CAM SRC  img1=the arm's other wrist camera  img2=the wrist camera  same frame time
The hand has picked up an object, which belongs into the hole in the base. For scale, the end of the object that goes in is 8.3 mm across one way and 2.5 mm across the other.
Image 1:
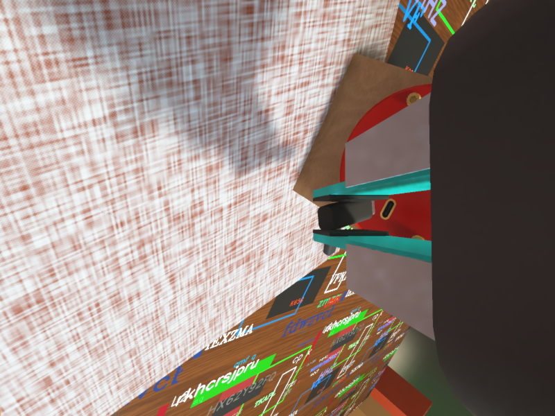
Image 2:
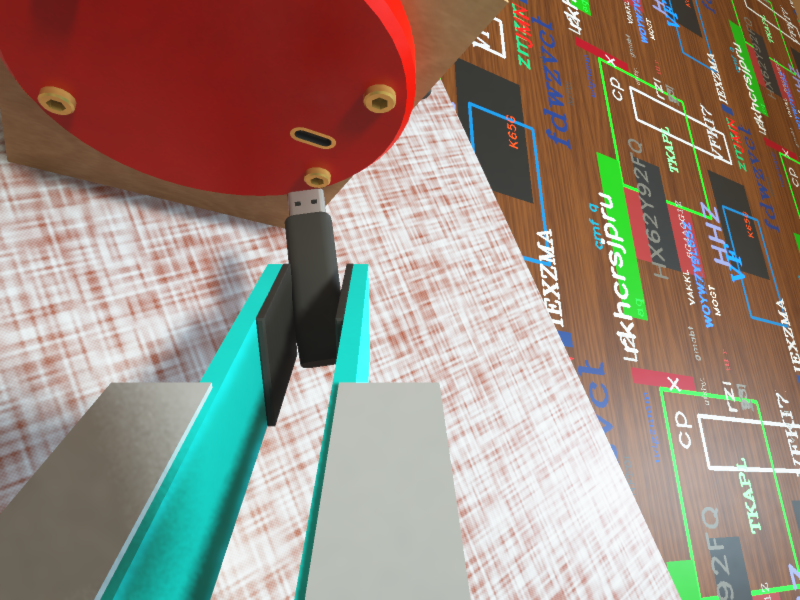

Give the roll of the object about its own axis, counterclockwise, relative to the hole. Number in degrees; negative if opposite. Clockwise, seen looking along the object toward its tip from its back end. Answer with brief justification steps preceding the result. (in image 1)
Across its tip, its midline runs from (371, 197) to (373, 214)
Matched to the hole, that would run from (375, 198) to (369, 213)
So it's rolled about 30° counterclockwise
Answer: 30

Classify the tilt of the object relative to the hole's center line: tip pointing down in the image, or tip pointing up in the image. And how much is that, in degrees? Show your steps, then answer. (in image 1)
Tip at (372, 205)
30 mm back along its center line: (338, 215)
If it were straight, that would be at (342, 204)
The difference has a component of 10.9 px down in the image
At about 2.43 px/mm, that's 10.9 / 2.43 = 4.5 mm
Its back end leans asin(4.5 / 30) = 9° that way, so its tip points up in the image
Answer: Up, 9°

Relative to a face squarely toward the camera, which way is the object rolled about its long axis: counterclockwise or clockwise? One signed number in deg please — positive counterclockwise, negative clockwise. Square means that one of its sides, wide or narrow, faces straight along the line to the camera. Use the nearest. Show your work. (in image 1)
Across its tip, its midline runs from (371, 197) to (373, 214)
Square to the camera, that would run from (369, 197) to (374, 214)
So it's rolled about 13° clockwise
Answer: -13

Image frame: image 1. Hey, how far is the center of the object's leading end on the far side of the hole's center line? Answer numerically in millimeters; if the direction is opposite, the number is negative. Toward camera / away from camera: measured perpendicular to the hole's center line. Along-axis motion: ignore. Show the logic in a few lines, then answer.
Image 1: tip at (372, 205), hole at (388, 209)
Image 2: tip at (305, 192), hole at (313, 138)
Let g be the gap along the axis, d the offset away from image 1's camera, and s the offset downward in image 1
s ≈ -1.4 mm
In image 1 it looks 7.1 mm out along the axis: 0.36 g + 0.93 d + 0.01 s = 7.1
In image 2 it looks 12.0 mm out along the axis: 0.8 g + 0.59 d - 0.07 s = 12.0
Solving: g = 12.9 mm, d = 2.6 mm
Answer: 2.6

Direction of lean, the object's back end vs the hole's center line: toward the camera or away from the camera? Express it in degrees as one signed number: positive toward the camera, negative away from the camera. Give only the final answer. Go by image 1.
-4

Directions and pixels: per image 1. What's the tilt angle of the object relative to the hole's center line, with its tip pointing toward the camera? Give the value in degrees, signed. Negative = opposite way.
4
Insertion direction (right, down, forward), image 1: [0.61, 0.03, 0.79]
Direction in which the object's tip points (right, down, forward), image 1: [0.66, -0.12, 0.74]
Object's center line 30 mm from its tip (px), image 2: (319, 318)
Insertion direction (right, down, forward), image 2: [0.00, -0.93, 0.37]
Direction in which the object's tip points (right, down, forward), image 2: [-0.15, -0.94, 0.30]
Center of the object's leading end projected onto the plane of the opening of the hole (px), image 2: (308, 145)
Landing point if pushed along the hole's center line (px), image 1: (382, 206)

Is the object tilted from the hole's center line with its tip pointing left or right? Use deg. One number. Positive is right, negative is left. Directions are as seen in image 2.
-9

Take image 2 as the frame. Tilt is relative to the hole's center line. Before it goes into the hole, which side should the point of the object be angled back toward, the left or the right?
It should be angled back toward the right.
